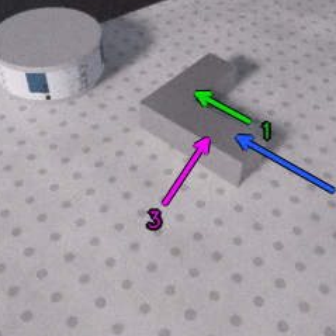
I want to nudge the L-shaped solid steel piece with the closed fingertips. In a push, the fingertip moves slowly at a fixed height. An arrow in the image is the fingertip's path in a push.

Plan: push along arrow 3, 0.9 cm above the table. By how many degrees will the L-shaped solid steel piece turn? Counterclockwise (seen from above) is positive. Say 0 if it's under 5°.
15
